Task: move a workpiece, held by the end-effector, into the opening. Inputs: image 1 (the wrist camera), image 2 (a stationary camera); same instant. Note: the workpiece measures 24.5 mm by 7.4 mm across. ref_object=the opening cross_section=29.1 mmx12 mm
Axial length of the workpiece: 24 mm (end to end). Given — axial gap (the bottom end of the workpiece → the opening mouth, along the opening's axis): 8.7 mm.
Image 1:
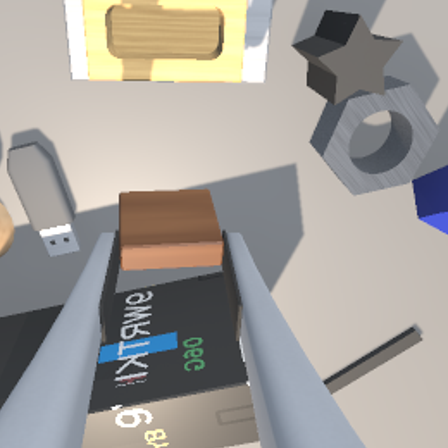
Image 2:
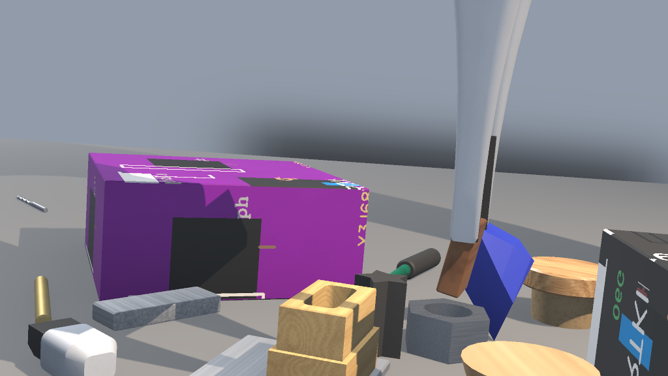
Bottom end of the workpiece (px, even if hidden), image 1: [164, 201]
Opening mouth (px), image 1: [165, 32]
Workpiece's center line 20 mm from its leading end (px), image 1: [170, 246]
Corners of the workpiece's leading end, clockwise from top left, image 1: [120, 192], [207, 189], [206, 209], [122, 212]
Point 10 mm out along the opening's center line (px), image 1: [164, 36]
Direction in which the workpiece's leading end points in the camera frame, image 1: [-0.11, -0.66, 0.75]
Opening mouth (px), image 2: [330, 296]
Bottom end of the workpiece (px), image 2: [451, 289]
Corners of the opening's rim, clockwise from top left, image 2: [300, 303], [327, 284], [358, 289], [335, 309]
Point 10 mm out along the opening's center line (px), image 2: [333, 267]
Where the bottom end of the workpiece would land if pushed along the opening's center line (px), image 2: [449, 315]
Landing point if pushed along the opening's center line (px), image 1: [165, 189]
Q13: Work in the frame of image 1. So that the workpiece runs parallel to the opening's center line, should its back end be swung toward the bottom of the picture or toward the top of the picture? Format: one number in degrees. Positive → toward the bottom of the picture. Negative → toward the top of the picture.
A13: -10
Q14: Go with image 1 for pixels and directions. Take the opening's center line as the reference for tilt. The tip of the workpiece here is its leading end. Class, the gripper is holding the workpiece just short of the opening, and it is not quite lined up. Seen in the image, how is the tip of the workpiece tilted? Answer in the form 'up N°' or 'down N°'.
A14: up 10°
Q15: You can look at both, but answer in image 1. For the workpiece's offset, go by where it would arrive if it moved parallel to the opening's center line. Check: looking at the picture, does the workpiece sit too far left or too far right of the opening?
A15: Too far left
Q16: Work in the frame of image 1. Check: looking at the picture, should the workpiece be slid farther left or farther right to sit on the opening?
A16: Farther right
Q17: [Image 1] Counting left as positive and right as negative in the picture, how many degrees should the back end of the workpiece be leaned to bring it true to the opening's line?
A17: 5°
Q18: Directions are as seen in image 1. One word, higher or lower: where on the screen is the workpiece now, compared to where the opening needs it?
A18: lower
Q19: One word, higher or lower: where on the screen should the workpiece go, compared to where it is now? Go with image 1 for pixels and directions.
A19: higher
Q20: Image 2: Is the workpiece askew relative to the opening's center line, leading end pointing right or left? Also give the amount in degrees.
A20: Left, 11°
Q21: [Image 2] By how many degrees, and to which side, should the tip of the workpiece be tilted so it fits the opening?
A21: 11° to the right
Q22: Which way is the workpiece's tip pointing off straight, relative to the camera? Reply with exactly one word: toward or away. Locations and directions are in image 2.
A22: toward
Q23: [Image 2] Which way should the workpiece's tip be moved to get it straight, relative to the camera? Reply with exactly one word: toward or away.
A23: away
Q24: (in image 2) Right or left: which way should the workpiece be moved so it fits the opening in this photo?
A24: left
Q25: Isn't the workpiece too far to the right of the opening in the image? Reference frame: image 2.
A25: Yes
